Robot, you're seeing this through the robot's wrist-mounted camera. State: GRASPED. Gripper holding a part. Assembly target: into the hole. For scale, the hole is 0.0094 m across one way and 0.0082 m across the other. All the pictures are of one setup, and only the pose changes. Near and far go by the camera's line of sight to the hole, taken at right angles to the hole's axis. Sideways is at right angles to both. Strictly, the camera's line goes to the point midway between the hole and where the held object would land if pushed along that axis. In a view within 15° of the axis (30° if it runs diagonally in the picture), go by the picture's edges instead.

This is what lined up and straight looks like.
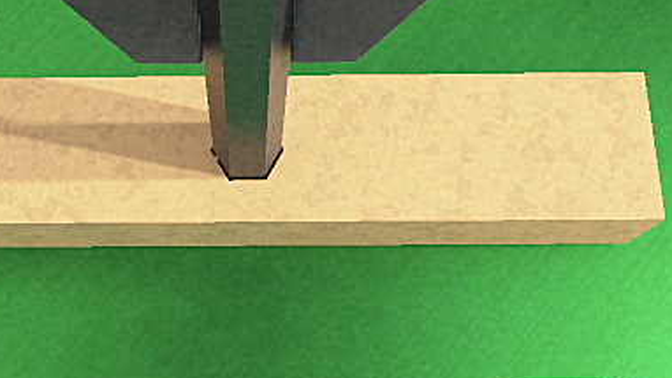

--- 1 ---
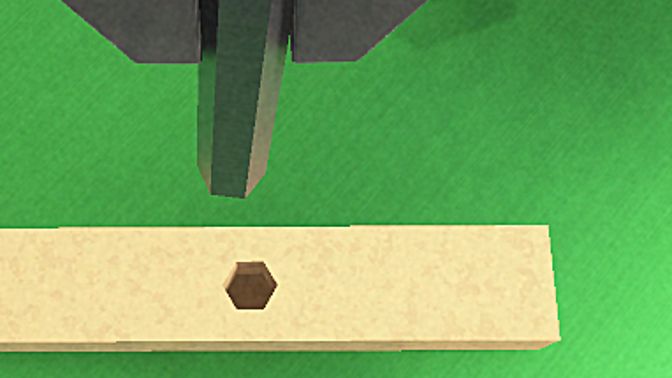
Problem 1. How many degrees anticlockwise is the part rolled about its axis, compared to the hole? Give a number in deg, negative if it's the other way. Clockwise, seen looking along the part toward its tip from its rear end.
-7
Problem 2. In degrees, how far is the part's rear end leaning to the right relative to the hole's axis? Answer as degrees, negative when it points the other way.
+3
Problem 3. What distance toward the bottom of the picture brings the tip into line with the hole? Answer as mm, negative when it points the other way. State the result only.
+5.5
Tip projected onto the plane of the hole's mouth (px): (235, 253)

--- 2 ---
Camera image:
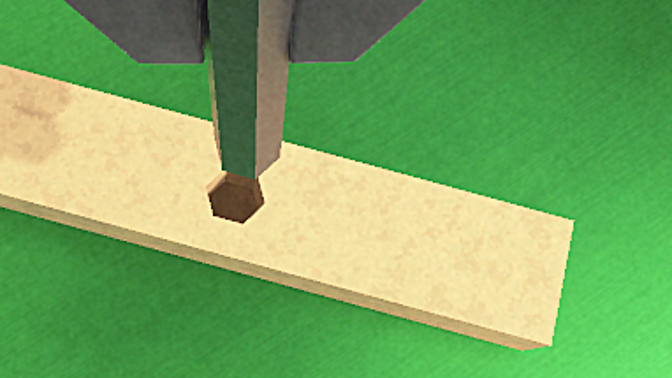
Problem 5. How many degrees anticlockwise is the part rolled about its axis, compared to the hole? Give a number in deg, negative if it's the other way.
-2
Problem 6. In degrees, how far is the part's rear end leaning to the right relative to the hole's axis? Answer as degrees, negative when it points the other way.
-4
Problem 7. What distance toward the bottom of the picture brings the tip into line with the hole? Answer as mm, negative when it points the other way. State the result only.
+0.2
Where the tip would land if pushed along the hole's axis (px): (236, 193)

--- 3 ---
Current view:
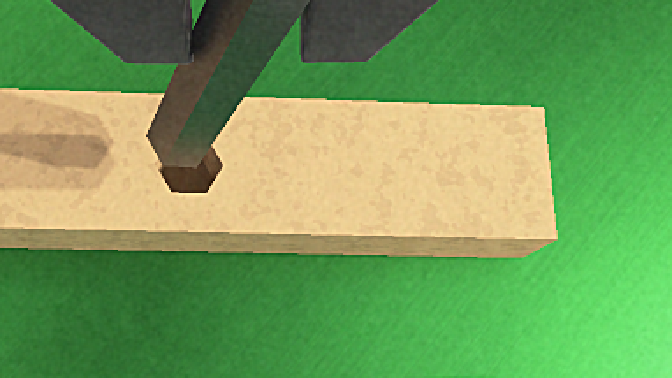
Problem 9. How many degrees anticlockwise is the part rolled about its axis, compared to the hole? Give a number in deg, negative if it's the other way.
0
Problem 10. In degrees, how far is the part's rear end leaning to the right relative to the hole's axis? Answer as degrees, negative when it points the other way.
+7
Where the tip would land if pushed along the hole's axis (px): (175, 163)

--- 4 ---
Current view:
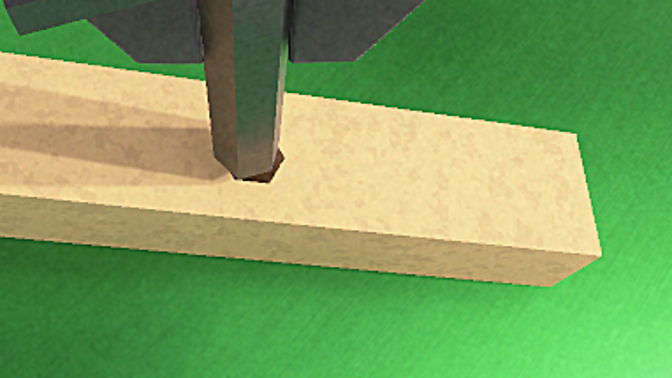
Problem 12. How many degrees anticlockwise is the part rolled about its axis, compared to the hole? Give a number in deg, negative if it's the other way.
+16
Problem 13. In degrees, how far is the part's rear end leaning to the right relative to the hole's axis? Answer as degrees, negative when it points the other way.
-10
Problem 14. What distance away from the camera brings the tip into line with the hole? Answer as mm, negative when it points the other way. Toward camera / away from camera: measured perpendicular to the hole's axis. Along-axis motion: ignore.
+1.7
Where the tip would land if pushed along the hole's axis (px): (240, 159)

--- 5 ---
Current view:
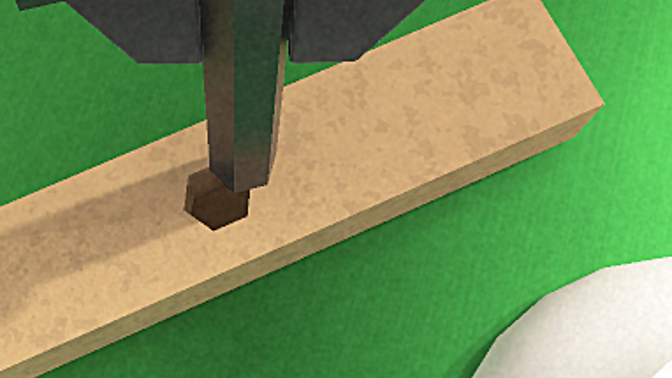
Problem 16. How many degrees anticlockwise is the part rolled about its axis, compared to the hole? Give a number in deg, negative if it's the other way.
-9
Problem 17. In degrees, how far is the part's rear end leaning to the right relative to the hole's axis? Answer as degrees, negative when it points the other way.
+1
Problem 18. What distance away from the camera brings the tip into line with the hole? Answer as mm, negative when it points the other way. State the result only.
-3.0
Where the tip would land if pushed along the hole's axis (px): (243, 171)

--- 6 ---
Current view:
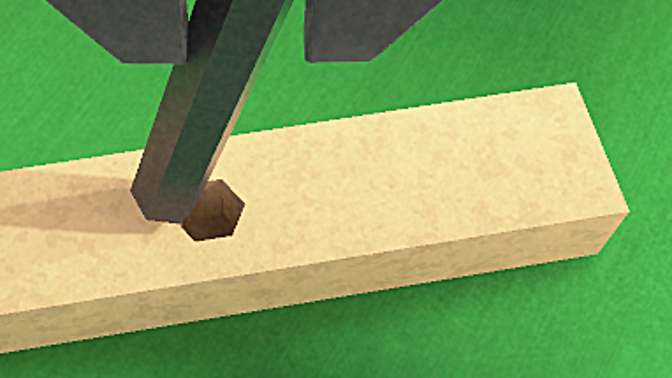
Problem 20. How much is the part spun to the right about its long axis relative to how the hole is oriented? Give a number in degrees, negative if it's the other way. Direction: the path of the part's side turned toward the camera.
-10
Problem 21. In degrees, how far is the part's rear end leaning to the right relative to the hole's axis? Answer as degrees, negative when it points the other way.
+16
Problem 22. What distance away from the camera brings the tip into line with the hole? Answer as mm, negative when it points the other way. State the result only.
-1.0
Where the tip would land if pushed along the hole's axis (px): (166, 208)

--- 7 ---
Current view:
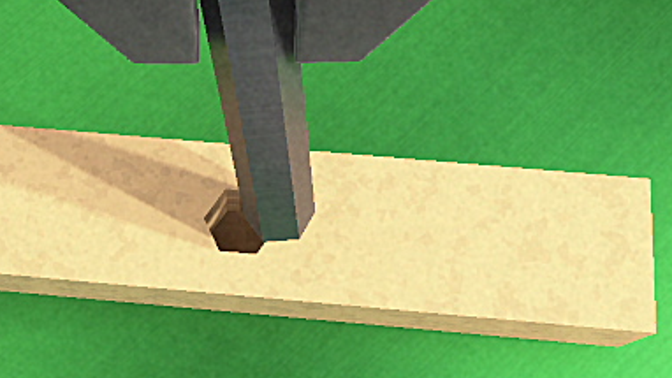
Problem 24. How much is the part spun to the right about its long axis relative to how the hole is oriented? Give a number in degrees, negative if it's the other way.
+8
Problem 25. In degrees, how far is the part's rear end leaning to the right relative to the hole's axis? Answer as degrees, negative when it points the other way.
-6
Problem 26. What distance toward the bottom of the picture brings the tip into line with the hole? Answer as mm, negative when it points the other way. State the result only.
-0.7
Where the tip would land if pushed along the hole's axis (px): (279, 226)
